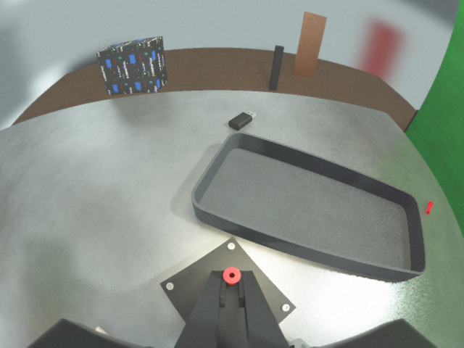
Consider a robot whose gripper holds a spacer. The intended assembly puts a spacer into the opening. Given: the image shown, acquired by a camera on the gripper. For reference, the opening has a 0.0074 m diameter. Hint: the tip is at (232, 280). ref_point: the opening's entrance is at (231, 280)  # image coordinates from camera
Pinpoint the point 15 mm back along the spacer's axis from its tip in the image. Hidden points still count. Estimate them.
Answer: (232, 277)
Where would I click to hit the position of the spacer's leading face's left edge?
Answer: (226, 280)
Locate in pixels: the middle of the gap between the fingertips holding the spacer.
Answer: (231, 275)
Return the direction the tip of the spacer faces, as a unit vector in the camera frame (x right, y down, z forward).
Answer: [0.00, 0.63, 0.77]
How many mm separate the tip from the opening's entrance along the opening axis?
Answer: Unclear when looking along the axis: probably 0 to 4 mm. A side view would help.
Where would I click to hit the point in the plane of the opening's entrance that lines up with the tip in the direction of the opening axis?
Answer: (231, 280)
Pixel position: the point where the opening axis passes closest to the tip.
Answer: (232, 280)
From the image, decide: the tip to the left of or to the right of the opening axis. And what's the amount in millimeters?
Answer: 0 mm
